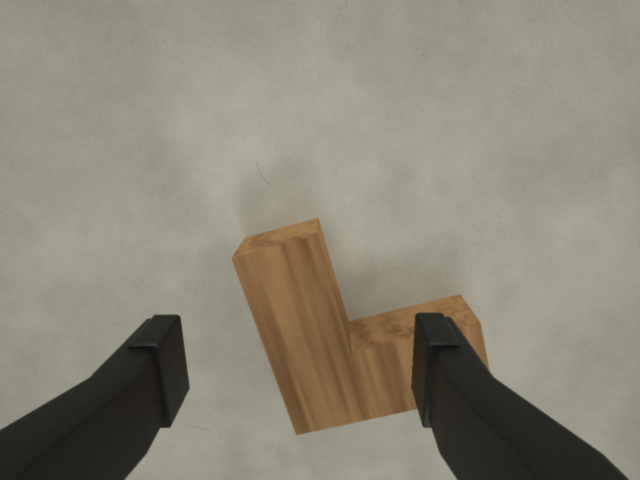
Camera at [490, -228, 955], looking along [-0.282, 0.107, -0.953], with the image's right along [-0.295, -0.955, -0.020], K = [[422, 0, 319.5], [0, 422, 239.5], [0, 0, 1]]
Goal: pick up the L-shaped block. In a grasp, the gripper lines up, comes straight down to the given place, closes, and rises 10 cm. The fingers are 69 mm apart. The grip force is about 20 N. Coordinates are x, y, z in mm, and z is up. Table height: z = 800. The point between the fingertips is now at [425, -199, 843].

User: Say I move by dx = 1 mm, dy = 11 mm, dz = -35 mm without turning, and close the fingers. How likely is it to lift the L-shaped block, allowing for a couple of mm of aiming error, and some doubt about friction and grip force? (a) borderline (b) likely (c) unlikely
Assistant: c
